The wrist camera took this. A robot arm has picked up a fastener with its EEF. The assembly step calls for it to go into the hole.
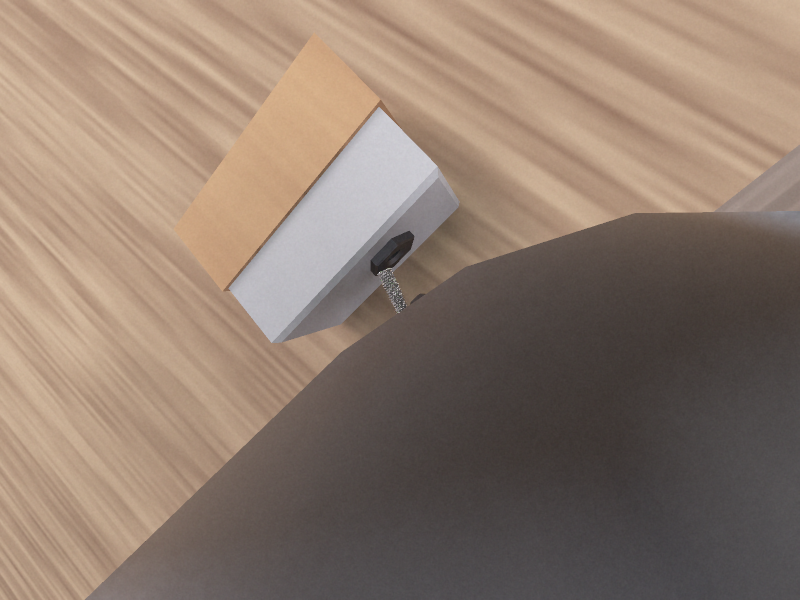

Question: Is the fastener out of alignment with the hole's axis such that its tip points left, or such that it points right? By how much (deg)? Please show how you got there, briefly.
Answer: Tip at [384, 270]
10 mm back along its center line: [400, 306]
If it were straight, that would be at [410, 299]
The difference has a component of 11.6 px left
At about 3.97 px/mm, that's 11.6 / 3.97 = 2.9 mm
Its tail end leans asin(2.9 / 10) = 17° that way, so its tip points right
Answer: right, 17 degrees

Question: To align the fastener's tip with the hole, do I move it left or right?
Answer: right

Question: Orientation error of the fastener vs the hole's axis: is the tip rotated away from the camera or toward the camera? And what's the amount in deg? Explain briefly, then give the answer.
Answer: If it were straight, the fastener would be seen about 76° from end-on
It's seen about 81° from end-on
Its tail end leans 81 - 76 = 5° away from the camera, so its tip points toward the camera
Answer: toward, 5 degrees
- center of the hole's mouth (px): [395, 257]
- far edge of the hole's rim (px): [396, 259]
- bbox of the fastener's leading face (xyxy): [377, 267, 391, 274]
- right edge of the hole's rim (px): [402, 250]
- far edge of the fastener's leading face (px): [385, 271]
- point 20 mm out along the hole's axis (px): [448, 316]
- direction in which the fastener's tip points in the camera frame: [-0.42, -0.91, 0.06]
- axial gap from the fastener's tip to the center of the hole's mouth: 0.7 mm
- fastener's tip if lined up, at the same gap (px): [397, 259]
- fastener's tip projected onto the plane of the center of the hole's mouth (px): [382, 268]
